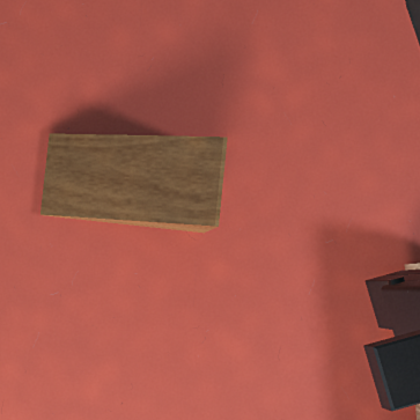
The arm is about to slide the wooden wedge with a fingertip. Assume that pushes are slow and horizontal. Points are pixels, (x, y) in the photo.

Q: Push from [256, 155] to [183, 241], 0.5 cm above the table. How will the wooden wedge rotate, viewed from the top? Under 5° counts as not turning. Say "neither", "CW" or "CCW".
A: CW
